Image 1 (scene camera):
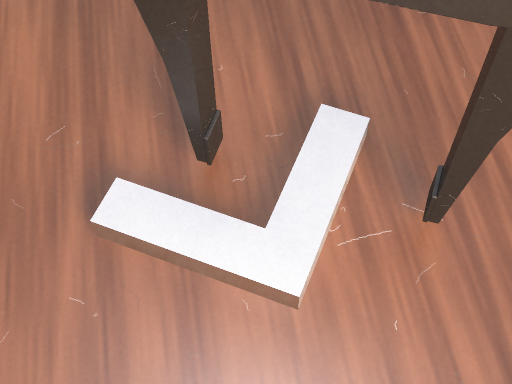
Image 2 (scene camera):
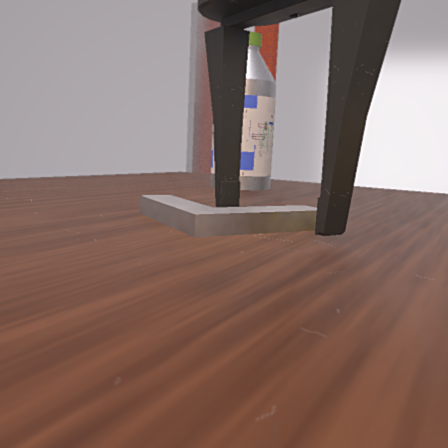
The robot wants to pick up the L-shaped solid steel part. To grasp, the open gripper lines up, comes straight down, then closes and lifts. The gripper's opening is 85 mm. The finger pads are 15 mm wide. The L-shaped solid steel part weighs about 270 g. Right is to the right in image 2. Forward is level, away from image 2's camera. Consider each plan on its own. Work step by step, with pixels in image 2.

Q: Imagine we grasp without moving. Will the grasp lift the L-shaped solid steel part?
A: Open fingertips: (229, 209) and (325, 233)
Their height above the table: 5 mm
Way in: clear.
The fingers overlap it by 7 mm from their tips.
Width at the pads: 21 mm
Once gripped, the pads press on it head-on.
Weight: about 270 g
Center of mass: (219, 215), 30 mm horizontally from the middle of where it's gripped
The pads can hold that.
Answer: Yes.

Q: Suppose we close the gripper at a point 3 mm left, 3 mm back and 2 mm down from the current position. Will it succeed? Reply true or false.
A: Open fingertips: (224, 213) and (319, 238)
Their height above the table: 3 mm
Way in: clear.
The fingers overlap it by 9 mm from their tips.
Width at the pads: 21 mm
Once gripped, the pads press on it head-on.
Weight: about 270 g
Center of mass: (219, 215), 27 mm horizontally from the middle of where it's gripped
The pads can hold that.
Answer: true

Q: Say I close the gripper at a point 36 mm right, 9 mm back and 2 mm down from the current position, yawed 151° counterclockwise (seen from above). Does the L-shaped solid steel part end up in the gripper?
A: Open fingertips: (317, 216) and (366, 244)
Their height above the table: 4 mm
Way in: clear.
The fingers overlap it by 8 mm from their tips.
They only catch its edge, so the first finger pushes it aside.
Answer: No.
